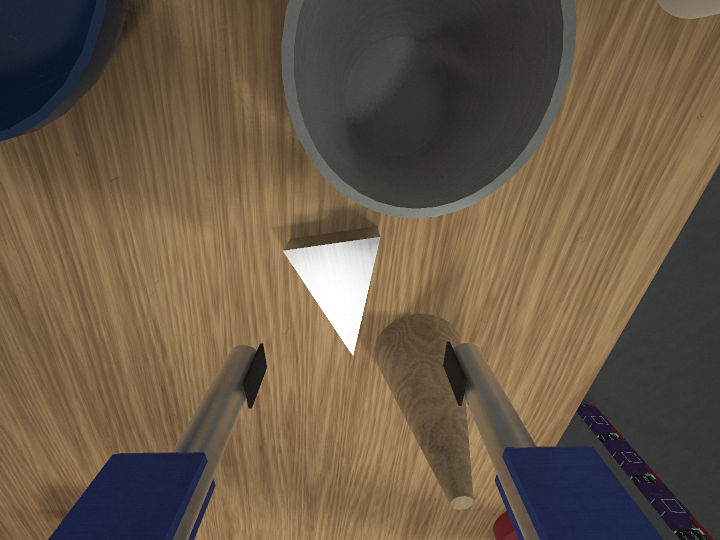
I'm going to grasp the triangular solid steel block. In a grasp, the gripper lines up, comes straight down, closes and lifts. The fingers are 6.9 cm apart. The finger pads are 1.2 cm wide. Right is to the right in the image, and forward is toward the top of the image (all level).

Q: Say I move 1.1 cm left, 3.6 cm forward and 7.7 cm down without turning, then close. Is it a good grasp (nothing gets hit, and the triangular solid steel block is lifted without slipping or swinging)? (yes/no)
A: no

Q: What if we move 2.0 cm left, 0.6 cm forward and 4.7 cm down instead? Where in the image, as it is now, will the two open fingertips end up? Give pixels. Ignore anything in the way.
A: (250, 285) and (383, 284)

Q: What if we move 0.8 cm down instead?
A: (270, 341) and (439, 340)

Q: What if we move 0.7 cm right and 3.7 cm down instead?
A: (300, 304) and (438, 303)

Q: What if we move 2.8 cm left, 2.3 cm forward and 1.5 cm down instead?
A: (196, 283) and (370, 282)
